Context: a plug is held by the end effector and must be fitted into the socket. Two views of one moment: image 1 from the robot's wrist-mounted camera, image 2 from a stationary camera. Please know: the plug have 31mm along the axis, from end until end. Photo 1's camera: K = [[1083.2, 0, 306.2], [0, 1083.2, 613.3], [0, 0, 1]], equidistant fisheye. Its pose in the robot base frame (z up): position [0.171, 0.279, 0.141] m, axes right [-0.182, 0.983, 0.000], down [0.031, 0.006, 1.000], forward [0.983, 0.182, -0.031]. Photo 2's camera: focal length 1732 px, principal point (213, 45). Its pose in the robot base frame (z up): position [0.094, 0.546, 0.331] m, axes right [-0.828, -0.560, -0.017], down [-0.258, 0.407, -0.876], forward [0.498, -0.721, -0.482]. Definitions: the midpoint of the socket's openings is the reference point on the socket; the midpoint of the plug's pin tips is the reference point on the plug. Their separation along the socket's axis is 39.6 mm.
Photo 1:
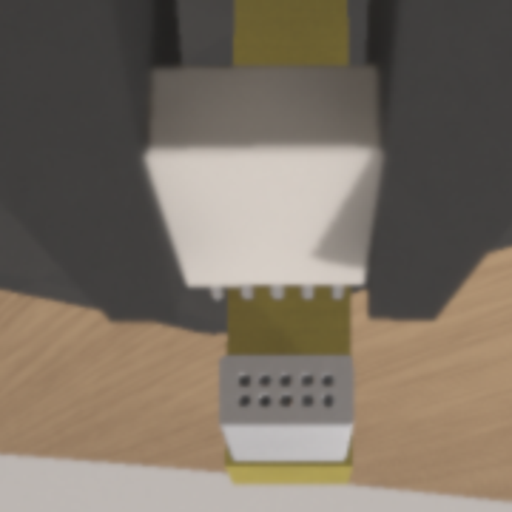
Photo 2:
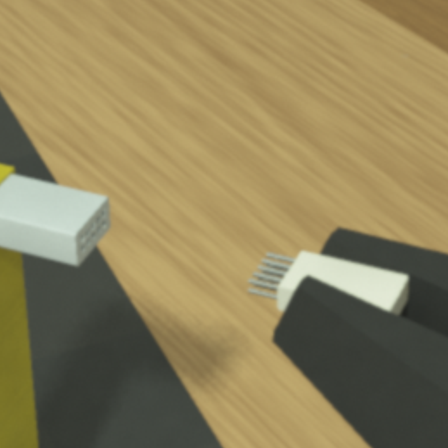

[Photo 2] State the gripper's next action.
It's lined up and straight, so slide it straight in.
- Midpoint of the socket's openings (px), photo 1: (286, 389)
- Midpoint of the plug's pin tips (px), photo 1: (277, 279)
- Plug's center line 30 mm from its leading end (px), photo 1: (264, 117)
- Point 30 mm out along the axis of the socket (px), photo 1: (281, 315)
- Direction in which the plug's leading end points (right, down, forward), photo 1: [0.00, 0.03, 1.00]
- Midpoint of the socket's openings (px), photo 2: (93, 231)
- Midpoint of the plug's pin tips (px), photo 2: (258, 272)
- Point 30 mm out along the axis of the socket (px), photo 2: (216, 261)
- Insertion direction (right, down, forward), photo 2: [-0.92, -0.18, 0.36]
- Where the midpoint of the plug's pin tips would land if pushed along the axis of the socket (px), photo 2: (93, 231)
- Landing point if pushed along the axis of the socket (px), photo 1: (285, 388)
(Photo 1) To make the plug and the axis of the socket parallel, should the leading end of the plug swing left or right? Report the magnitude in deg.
0 degrees
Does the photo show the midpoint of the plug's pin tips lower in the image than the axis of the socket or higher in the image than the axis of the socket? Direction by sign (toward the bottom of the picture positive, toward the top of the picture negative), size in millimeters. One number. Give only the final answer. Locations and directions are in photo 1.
-0.2
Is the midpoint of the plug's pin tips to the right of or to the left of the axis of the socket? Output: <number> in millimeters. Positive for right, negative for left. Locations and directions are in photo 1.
-0.1
